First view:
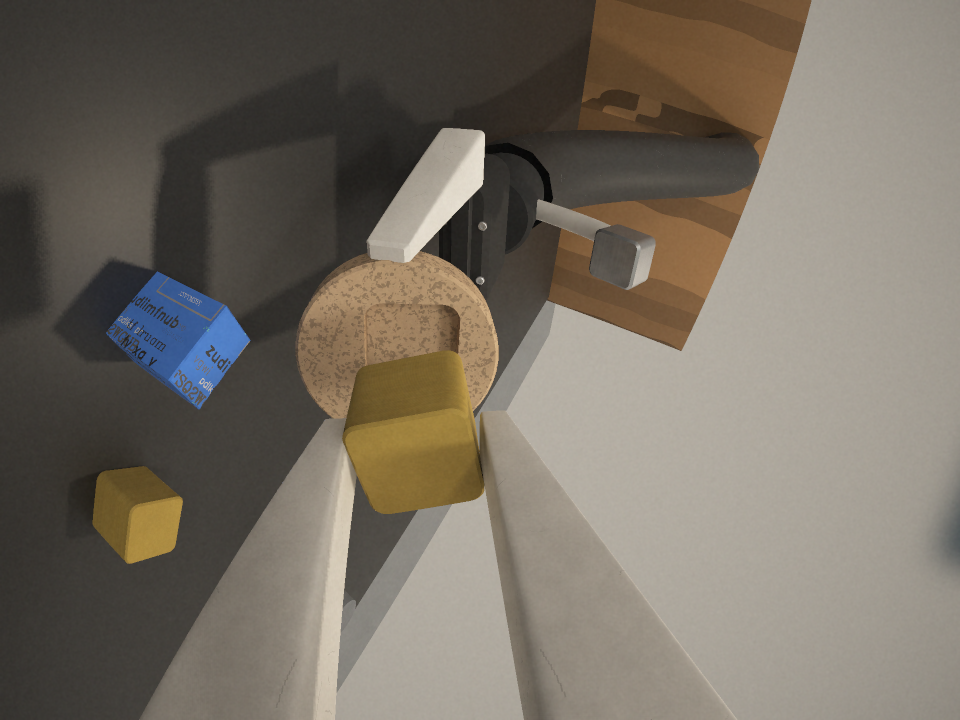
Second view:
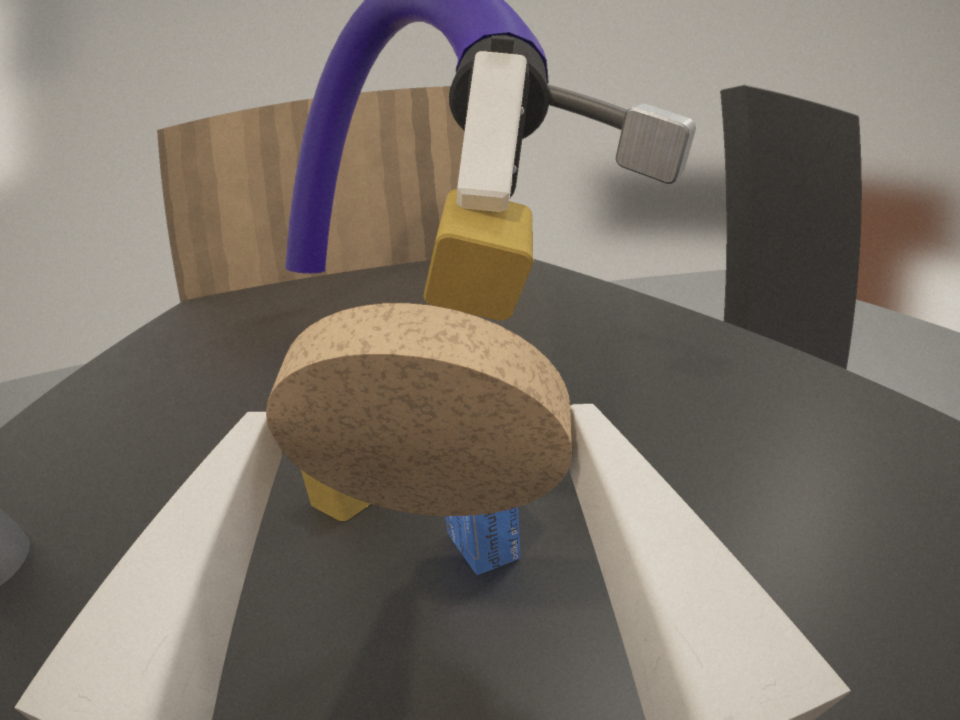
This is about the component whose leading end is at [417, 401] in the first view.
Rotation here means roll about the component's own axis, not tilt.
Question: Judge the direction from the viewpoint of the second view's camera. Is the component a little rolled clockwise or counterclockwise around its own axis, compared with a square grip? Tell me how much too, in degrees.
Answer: clockwise, 10 degrees
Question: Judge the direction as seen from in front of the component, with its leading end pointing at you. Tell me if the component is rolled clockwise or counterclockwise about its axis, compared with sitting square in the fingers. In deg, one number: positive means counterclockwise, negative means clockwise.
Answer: -10
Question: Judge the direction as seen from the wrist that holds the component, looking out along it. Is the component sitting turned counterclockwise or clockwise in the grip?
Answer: counterclockwise
